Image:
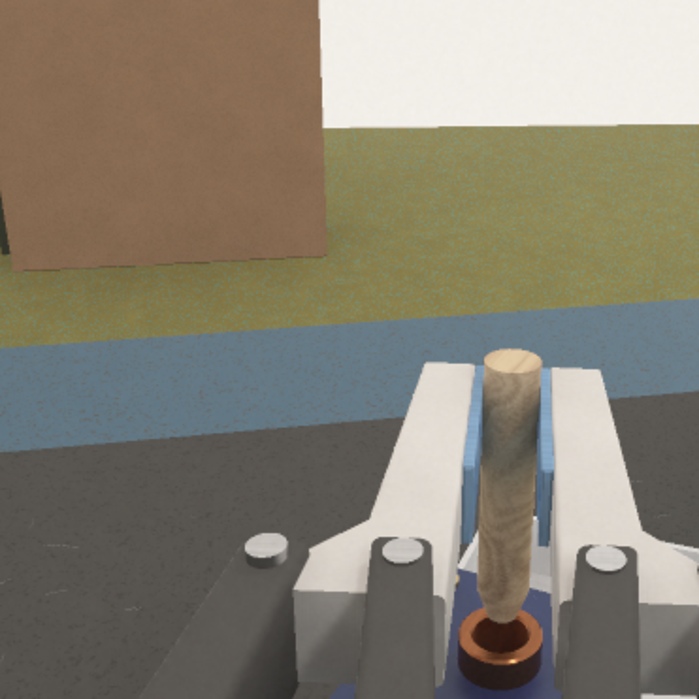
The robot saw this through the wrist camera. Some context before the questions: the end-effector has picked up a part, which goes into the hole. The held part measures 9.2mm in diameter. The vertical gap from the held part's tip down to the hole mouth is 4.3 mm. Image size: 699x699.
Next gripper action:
It's lined up and straight, so guide it straight in.
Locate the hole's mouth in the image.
x=500, y=631
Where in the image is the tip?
x=502, y=612
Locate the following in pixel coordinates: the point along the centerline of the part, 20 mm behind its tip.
x=506, y=517
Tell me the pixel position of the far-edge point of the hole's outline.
x=501, y=613
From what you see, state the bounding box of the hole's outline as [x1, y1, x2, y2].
[472, 613, 528, 651]
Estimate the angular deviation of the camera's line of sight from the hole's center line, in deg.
49.5
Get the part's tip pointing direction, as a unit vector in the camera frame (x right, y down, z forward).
[-0.05, 0.94, 0.35]
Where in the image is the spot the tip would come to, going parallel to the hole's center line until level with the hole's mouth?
x=501, y=631
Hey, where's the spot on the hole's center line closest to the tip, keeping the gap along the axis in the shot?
x=501, y=612
